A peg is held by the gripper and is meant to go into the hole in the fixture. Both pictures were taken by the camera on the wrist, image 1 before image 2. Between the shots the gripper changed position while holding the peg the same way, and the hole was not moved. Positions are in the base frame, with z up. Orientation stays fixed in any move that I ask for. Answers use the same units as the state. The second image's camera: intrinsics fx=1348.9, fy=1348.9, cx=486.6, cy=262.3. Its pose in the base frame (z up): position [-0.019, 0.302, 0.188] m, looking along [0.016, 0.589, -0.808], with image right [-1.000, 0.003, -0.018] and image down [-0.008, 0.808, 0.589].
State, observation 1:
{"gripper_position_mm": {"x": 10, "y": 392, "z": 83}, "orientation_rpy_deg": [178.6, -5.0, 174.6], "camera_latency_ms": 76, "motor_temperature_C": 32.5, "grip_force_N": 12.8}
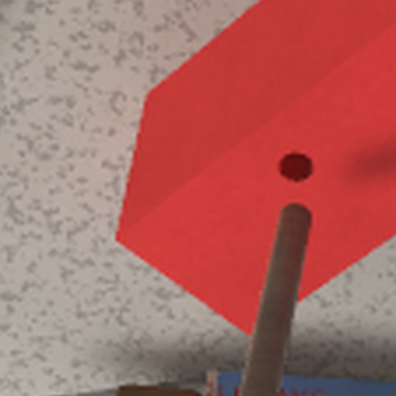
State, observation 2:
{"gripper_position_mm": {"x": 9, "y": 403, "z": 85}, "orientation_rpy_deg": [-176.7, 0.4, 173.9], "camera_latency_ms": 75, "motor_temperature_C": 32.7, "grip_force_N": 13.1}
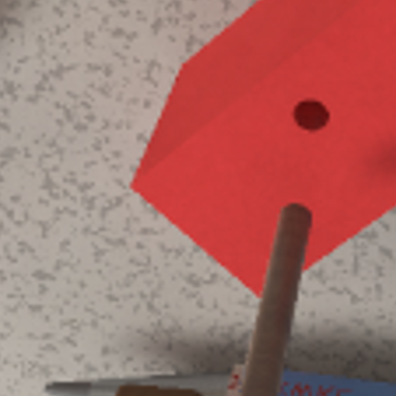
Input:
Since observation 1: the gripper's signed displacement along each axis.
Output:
{"x": -1, "y": 11, "z": 2}
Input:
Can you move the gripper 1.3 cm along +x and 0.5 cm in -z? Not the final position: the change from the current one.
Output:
{"x": 13, "y": 0, "z": -5}
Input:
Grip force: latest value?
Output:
13.1 N
